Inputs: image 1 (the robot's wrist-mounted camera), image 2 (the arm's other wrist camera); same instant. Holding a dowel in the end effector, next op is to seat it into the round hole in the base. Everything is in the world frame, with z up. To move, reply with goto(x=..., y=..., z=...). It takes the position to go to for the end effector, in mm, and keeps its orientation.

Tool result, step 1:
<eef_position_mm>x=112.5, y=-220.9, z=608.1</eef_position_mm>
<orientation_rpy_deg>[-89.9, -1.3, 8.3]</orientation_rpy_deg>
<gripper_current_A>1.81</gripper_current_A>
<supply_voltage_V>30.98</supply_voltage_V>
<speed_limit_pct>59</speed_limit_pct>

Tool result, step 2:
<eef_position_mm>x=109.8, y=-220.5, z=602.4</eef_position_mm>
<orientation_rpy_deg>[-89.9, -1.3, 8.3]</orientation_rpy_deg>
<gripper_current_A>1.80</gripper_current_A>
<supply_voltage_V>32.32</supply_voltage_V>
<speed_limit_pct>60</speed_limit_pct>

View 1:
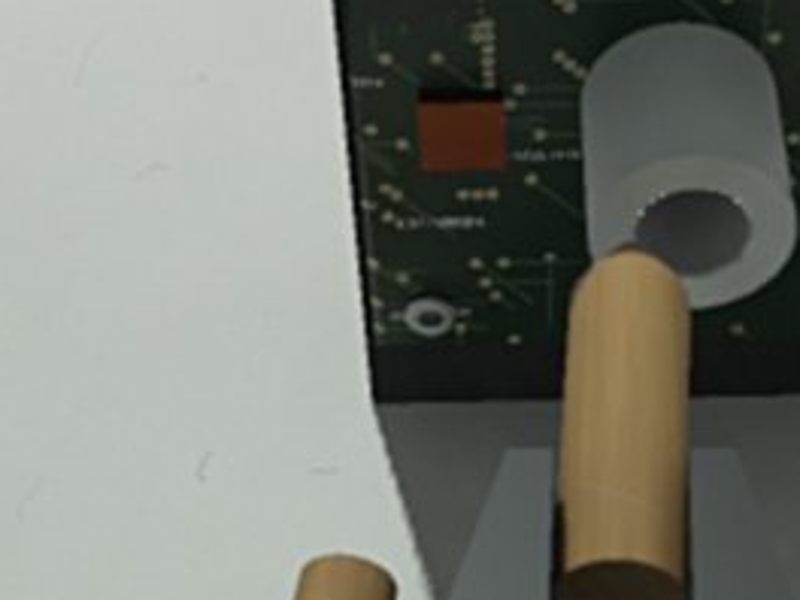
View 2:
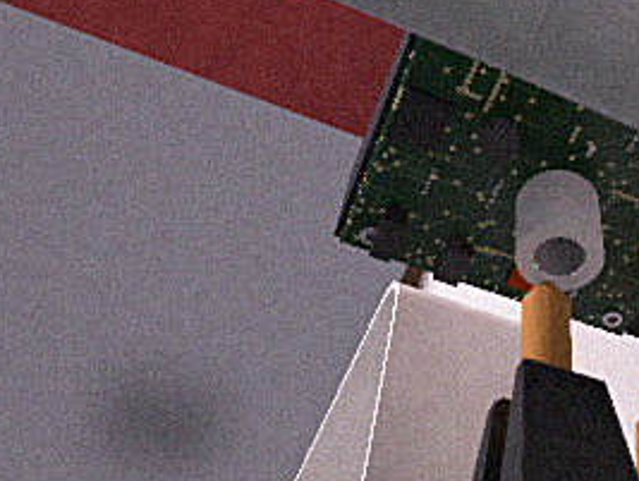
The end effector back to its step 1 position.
goto(x=112.5, y=-220.9, z=608.1)
